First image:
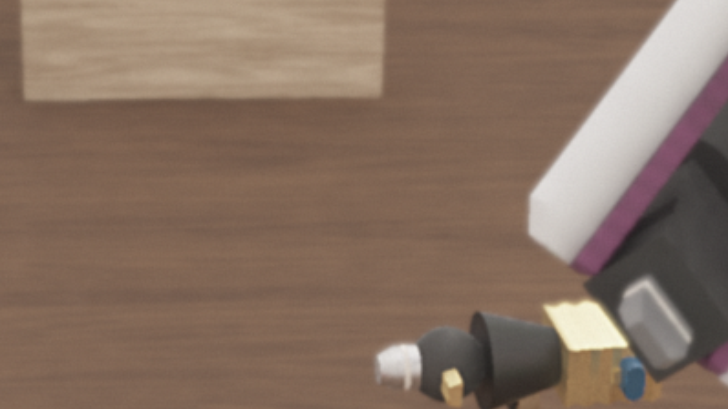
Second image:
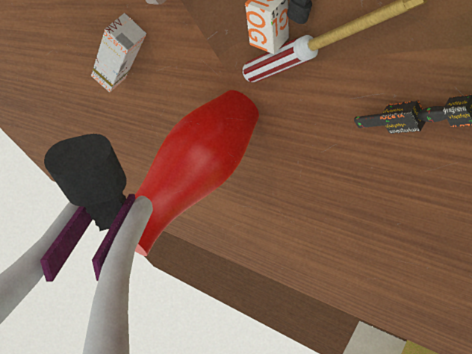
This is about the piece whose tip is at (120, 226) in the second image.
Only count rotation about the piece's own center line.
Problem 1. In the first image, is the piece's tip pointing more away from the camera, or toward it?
Toward
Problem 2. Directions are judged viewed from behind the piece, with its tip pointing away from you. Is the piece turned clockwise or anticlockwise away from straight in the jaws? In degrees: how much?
17.0° anticlockwise
